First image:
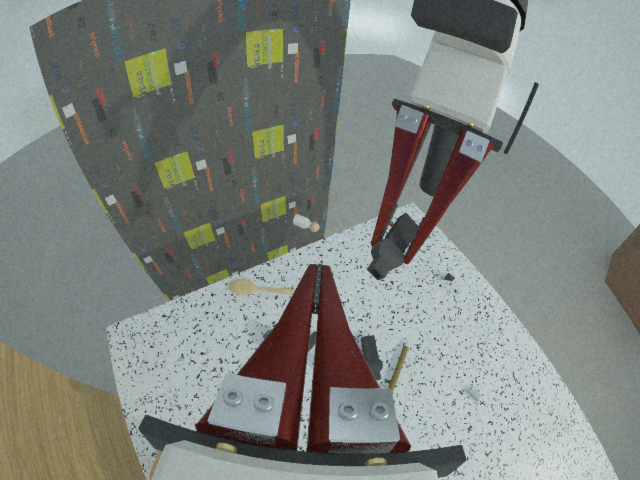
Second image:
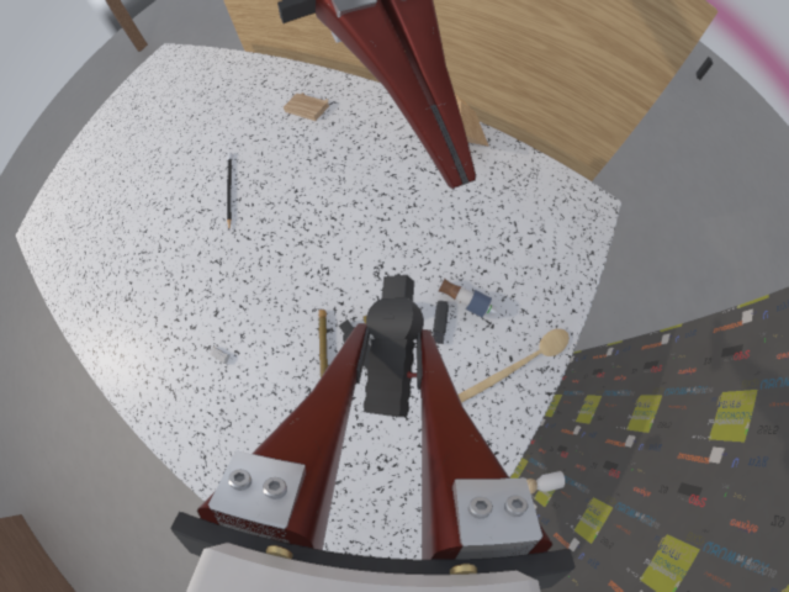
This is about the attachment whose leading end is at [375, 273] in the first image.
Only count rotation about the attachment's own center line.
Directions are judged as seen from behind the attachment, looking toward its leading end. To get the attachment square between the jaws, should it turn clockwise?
yes
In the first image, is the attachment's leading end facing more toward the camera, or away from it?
toward
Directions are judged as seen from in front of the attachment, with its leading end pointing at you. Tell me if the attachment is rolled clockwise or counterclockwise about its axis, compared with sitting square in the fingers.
clockwise
